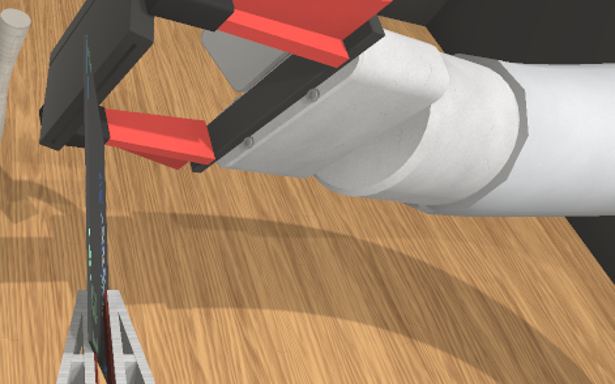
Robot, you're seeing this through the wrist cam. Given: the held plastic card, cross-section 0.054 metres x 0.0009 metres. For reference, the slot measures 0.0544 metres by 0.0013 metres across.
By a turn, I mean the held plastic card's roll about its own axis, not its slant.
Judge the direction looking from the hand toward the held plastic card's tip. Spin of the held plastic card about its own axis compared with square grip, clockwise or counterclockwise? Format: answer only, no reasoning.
counterclockwise
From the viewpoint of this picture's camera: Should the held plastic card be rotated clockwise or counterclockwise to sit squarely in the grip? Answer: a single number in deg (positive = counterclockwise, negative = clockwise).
-8.6
